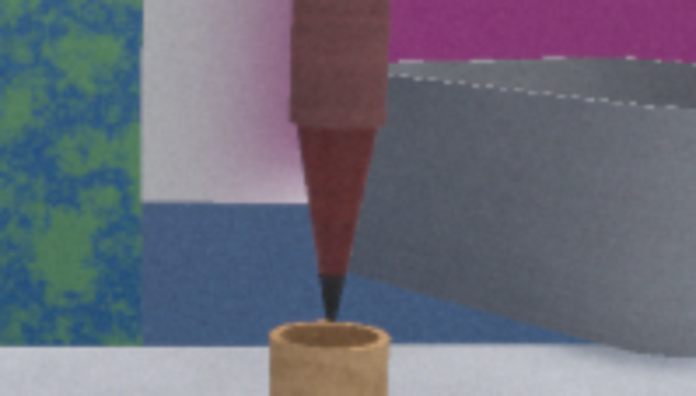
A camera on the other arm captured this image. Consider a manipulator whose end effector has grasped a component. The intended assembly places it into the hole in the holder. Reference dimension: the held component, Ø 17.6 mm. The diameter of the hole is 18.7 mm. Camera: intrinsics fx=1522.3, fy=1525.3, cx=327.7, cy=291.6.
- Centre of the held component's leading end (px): (331, 321)
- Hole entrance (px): (330, 335)
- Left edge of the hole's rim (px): (280, 334)
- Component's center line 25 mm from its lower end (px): (335, 188)
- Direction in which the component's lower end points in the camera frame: [-0.03, 0.98, 0.21]
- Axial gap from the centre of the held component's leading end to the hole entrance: 2.8 mm
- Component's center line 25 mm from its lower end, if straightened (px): (335, 188)
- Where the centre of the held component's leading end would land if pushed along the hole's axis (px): (330, 335)
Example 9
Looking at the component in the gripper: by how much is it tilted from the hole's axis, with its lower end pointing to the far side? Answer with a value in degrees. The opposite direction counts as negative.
-0.1
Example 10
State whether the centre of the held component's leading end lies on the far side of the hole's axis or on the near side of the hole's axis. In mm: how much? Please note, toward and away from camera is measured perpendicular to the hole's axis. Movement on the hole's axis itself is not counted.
Hard to tell from this view: probably between 4.0 mm to the near side and 8.0 mm to the far side. A closer look or another angle would help.
